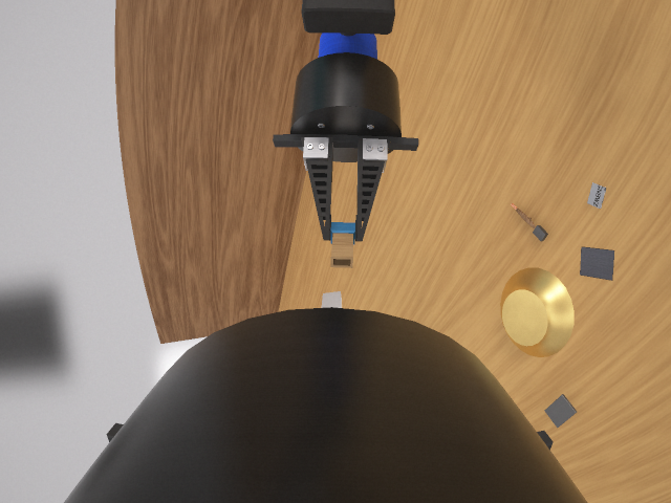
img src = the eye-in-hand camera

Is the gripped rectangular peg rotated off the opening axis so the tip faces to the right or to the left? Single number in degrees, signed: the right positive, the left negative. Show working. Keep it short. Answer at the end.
Tip at [332, 296]
10 mm back along its center line: [332, 302]
If it were straight, that would be at [331, 309]
The difference has a component of 0.4 px to the right
At about 1.92 px/mm, that's 0.4 / 1.92 = 0.2 mm
Its tail end leans asin(0.2 / 10) = 1° that way, so its tip points to the left
Answer: -1
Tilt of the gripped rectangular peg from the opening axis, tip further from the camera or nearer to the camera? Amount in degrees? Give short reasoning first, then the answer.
If it were straight, the gripped rectangular peg would be seen about 43° from end-on
It's seen about 18° from end-on
Its tail end leans 43 - 18 = 25° nearer to the camera, so its tip points further from the camera
Answer: Further, 25°
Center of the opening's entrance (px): [342, 262]
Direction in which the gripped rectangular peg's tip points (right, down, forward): [0.00, -0.19, 0.98]
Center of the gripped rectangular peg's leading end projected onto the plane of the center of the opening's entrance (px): [334, 262]
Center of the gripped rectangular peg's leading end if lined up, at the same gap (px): [340, 296]
